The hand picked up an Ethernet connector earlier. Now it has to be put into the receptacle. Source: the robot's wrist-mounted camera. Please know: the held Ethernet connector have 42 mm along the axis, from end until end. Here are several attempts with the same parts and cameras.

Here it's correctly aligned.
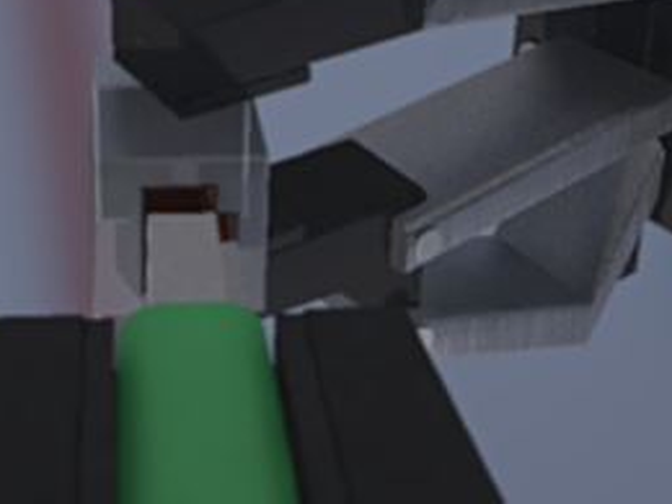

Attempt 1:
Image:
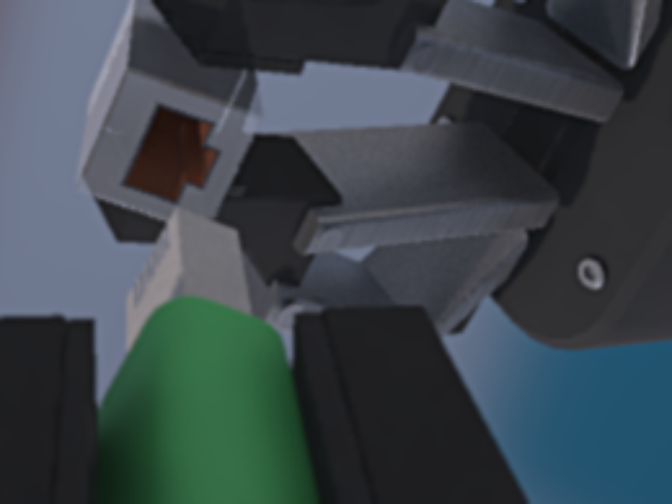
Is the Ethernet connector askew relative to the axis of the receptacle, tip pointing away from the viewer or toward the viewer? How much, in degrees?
0.9° away
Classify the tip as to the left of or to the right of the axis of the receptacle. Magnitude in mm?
1.6 mm right
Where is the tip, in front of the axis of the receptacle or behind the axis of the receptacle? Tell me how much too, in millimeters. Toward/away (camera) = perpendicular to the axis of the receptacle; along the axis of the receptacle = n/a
4.5 mm in front
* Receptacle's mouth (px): (167, 154)
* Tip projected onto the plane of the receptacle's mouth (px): (180, 123)

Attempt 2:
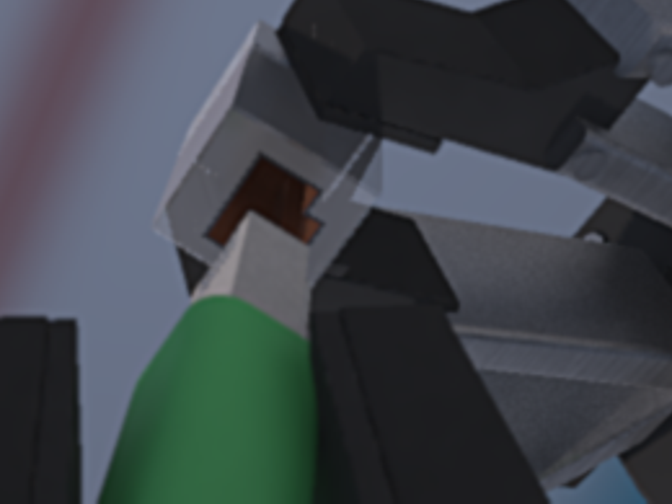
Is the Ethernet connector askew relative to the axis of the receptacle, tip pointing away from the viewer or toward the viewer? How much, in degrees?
0.1° away
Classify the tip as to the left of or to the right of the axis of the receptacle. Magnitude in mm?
0.1 mm right
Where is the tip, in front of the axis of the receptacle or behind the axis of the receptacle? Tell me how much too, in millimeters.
0.1 mm in front
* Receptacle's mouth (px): (261, 213)
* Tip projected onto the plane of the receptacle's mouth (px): (262, 213)

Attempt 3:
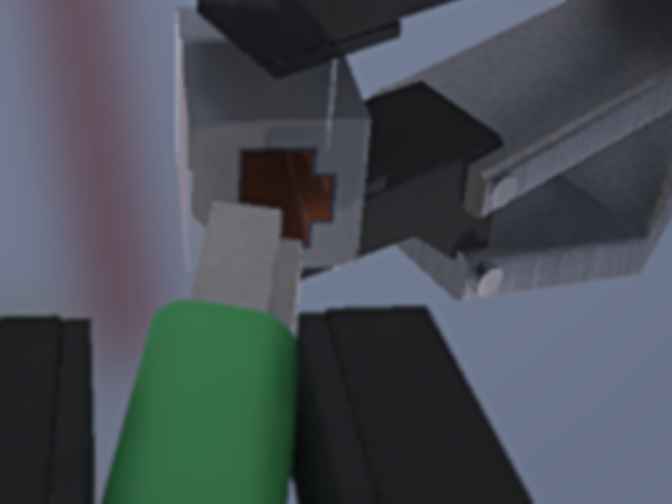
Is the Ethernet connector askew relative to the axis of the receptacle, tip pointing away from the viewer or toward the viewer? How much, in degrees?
3.5° away
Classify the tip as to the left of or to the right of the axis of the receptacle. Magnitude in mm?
4.0 mm left
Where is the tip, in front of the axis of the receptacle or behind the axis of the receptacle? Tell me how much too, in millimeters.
1.7 mm behind
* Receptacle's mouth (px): (275, 199)
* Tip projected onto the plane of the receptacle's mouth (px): (240, 219)

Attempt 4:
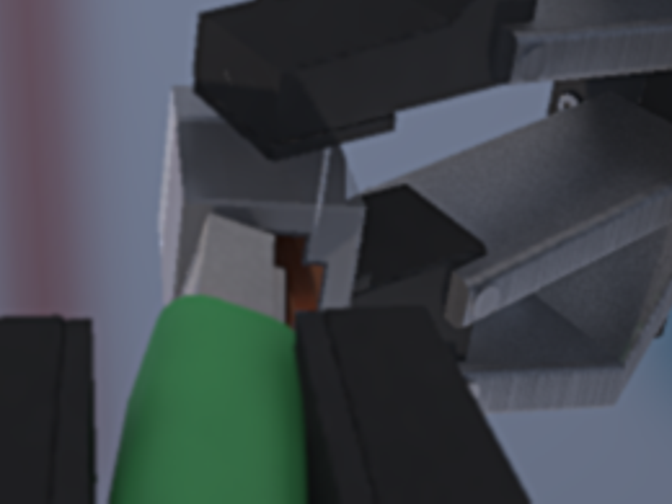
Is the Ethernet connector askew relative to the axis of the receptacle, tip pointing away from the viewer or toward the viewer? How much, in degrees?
4.0° away
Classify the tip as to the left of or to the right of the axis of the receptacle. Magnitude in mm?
3.8 mm left
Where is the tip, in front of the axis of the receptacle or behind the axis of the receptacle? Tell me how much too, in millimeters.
3.0 mm in front
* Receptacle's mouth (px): (264, 285)
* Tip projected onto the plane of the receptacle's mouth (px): (222, 266)

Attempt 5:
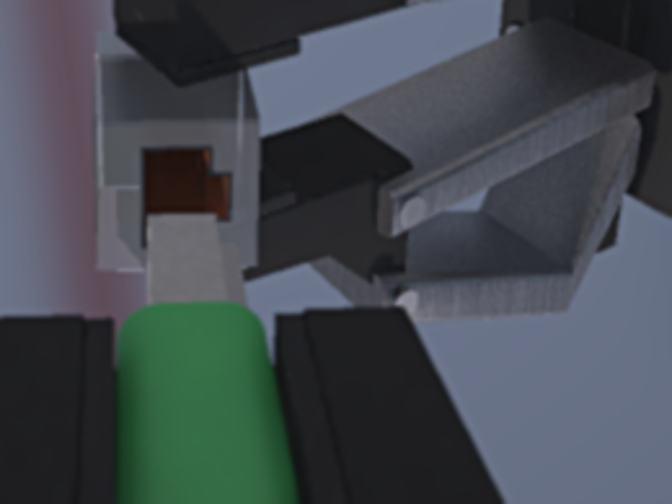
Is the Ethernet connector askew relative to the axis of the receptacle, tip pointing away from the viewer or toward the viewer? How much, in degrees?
0.1° away
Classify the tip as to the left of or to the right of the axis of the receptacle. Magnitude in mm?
0.1 mm left
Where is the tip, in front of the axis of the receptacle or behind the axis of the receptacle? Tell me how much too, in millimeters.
0.1 mm in front
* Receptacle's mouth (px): (176, 198)
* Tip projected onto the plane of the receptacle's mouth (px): (175, 197)

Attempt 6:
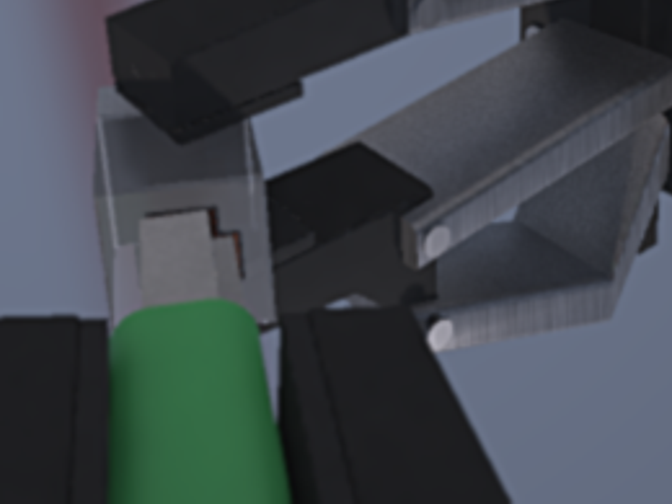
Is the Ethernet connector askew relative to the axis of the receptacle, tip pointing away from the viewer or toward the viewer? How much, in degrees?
0.0°
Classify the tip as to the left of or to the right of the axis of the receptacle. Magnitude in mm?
0.7 mm left
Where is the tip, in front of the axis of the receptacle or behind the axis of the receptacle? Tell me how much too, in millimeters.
5.5 mm in front
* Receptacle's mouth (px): (186, 260)
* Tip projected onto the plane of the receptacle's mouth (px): (176, 217)
